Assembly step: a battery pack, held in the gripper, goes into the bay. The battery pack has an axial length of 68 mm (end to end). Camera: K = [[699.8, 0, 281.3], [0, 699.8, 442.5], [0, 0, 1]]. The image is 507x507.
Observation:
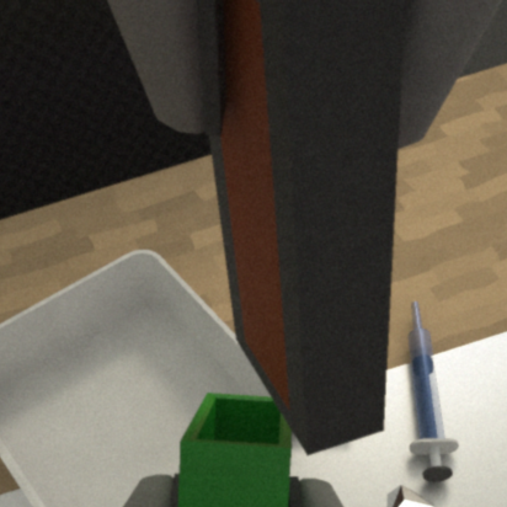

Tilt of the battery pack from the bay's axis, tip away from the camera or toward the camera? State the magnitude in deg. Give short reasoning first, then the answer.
If it were straight, the battery pack would be seen about 79° from end-on
It's seen about 51° from end-on
Its back end leans 79 - 51 = 28° toward the camera, so its tip points away from the camera
Final answer: 28° away
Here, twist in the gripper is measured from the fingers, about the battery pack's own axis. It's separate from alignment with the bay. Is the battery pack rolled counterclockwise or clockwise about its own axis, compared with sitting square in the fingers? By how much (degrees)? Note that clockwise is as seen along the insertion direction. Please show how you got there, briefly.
Across its tip, its midline runs from (273, 394) to (334, 376)
Square in the fingers, that would run from (270, 385) to (337, 384)
So it's rolled about 24° counterclockwise
Final answer: 24° counterclockwise
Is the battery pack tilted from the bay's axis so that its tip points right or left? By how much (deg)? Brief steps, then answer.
Tip at (303, 385)
50 mm back along its center line: (288, 91)
If it were straight, that would be at (326, 82)
The difference has a component of 41.0 px left
At about 6.77 px/mm, that's 41.0 / 6.77 = 6.1 mm
Its back end leans asin(6.1 / 50) = 7° that way, so its tip points right
Final answer: 7° right
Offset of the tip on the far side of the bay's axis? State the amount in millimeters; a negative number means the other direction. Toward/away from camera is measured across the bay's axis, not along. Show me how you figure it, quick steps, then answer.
Tip at (303, 385), bay at (243, 416)
Gap along the axis ≈ 8.6 mm
Pushed straight in, it lands at (300, 430)
Its miss has a component of 10.9 px toward the camera
Scale that way ≈ 1.27 px/mm
Offset = 10.9 / 1.27 = 8.6 mm
Final answer: -8.6
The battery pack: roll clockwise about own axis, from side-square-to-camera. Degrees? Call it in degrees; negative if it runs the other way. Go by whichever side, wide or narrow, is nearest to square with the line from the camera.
-21
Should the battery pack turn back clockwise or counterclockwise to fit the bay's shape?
clockwise
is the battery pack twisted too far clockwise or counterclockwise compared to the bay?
counterclockwise
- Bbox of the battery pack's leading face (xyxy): [241, 328, 376, 454]
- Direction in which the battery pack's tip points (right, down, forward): [0.06, 0.72, 0.69]
